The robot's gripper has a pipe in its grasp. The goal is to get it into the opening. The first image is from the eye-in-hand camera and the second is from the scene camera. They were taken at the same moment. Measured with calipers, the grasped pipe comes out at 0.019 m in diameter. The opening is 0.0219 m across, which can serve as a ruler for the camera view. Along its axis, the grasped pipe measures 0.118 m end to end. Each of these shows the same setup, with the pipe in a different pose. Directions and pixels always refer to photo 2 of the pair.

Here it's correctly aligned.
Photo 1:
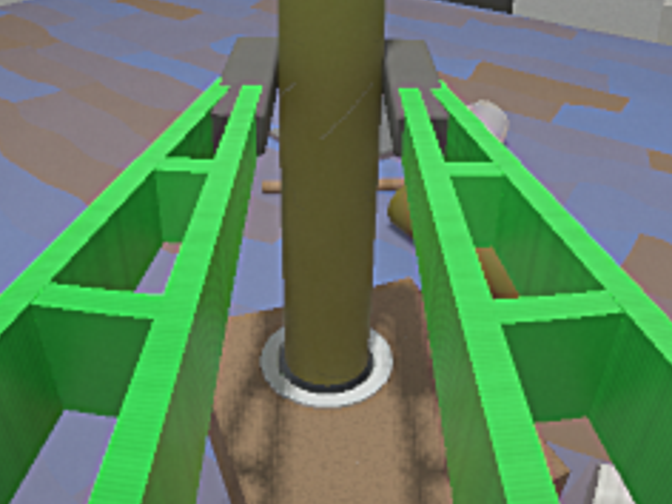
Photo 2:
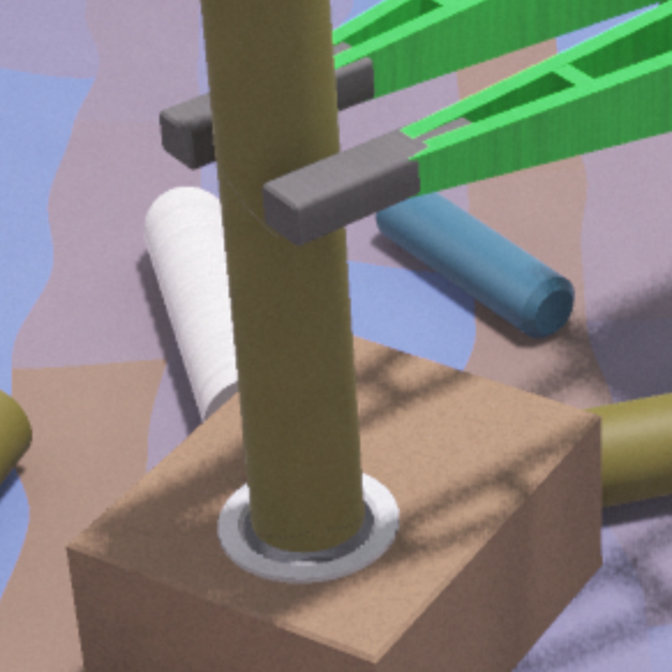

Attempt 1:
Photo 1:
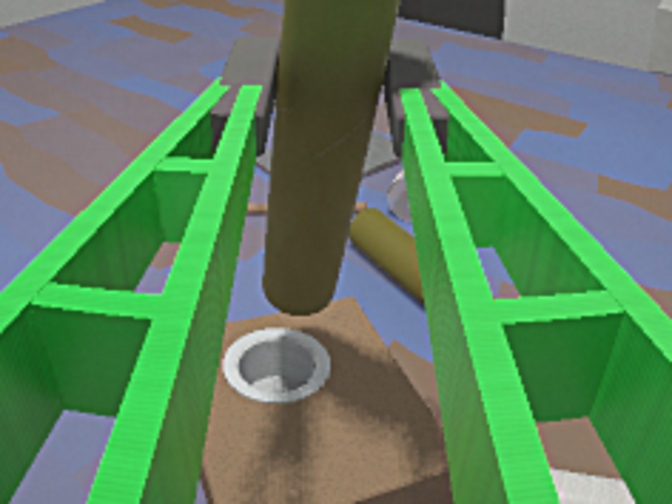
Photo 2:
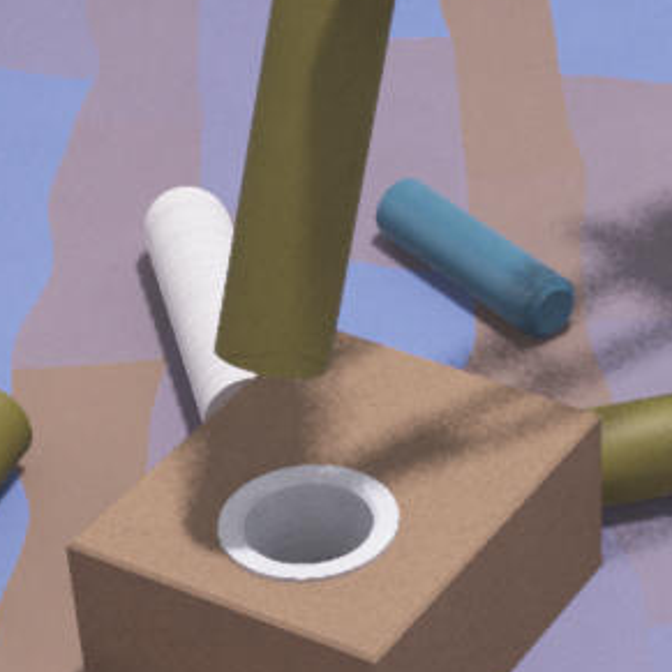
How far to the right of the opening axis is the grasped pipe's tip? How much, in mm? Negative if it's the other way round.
-3.7

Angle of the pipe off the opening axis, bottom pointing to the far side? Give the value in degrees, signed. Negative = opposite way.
-16.0

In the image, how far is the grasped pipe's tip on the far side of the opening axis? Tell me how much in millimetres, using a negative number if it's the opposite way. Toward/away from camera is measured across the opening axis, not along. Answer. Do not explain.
5.5

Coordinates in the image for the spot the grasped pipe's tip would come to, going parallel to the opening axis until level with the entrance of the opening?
x=284, y=501

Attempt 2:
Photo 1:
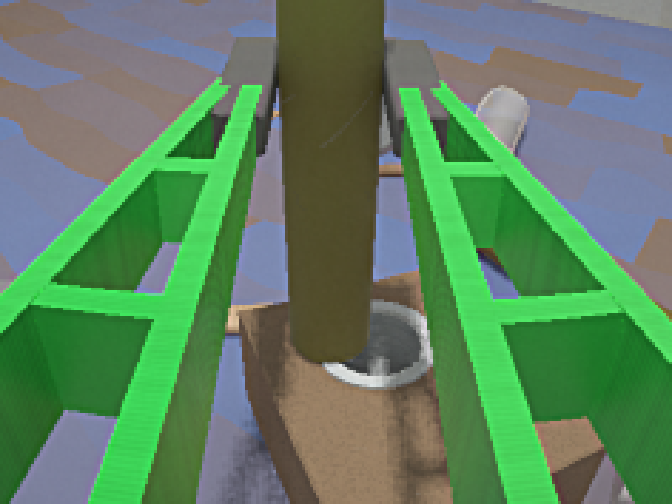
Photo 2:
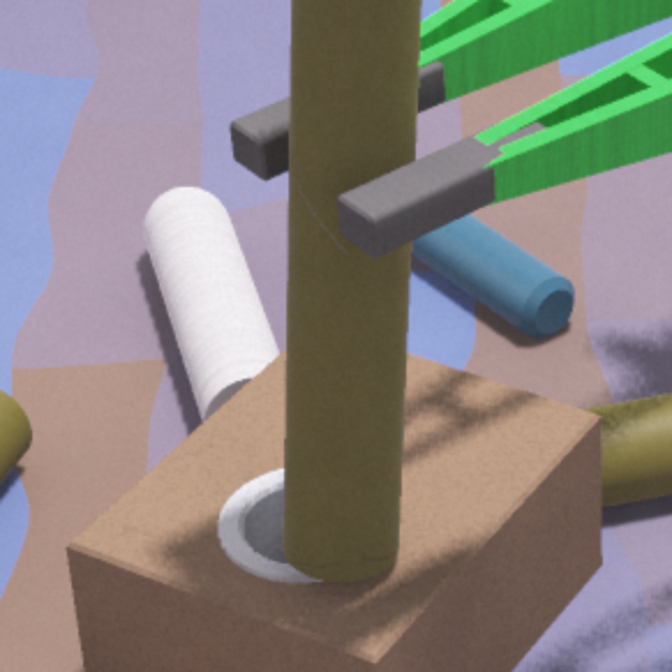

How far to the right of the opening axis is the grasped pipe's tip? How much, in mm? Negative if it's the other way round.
5.0

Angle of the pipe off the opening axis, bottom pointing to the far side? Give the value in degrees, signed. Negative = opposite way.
-2.4

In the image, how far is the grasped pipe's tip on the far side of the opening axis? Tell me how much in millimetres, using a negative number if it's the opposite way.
-9.9

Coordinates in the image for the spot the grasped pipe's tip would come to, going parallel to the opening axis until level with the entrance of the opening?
x=341, y=554

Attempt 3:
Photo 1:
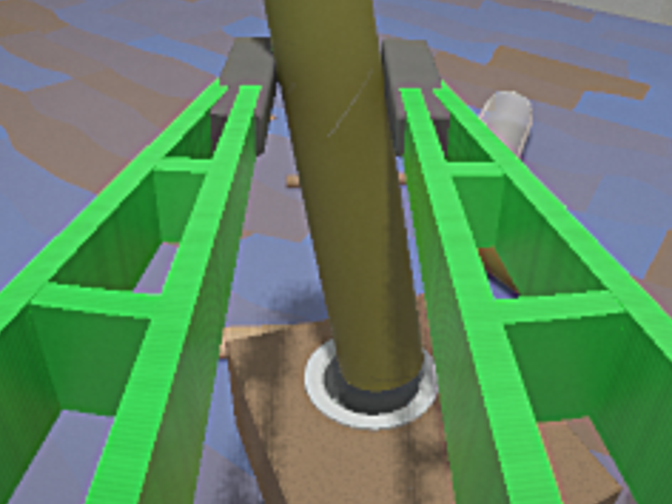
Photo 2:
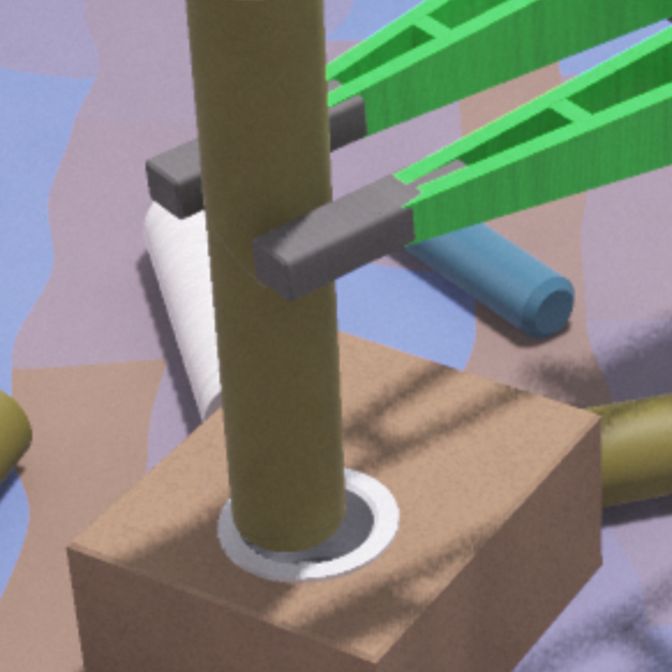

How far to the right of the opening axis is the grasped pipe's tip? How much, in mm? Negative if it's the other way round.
-3.1

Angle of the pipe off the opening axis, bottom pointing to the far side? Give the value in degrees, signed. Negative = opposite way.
11.5

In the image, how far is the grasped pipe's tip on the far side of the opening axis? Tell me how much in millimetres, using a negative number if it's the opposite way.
0.6

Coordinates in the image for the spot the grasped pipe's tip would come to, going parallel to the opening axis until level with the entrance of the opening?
x=289, y=519

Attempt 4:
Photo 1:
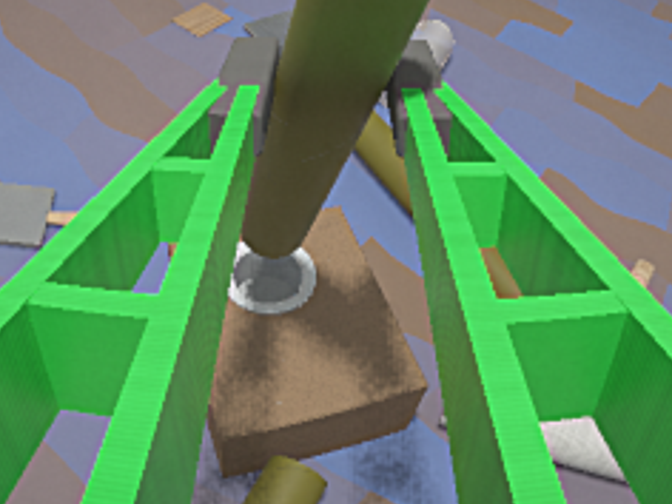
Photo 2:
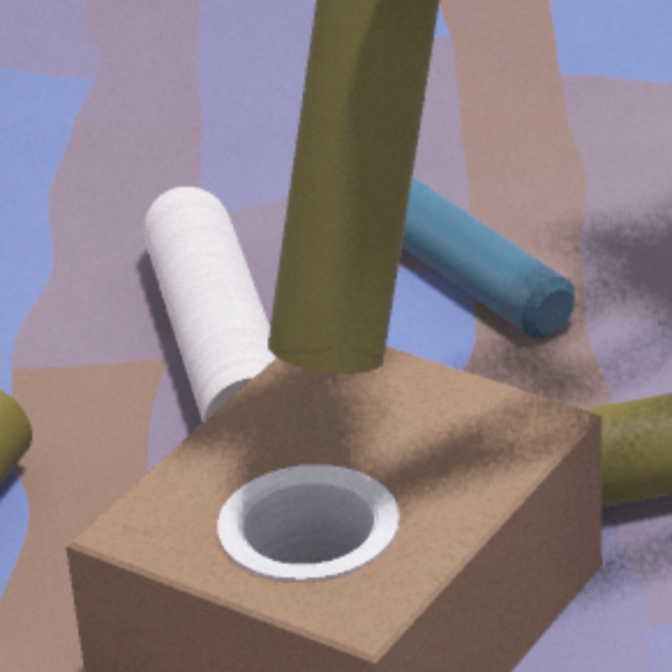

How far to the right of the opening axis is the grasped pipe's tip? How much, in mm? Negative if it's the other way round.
5.0

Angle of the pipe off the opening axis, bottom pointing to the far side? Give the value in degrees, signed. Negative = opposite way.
-15.8

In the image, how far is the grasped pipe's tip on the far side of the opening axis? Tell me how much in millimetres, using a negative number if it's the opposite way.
3.6

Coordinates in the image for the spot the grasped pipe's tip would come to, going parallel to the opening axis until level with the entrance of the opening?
x=337, y=504
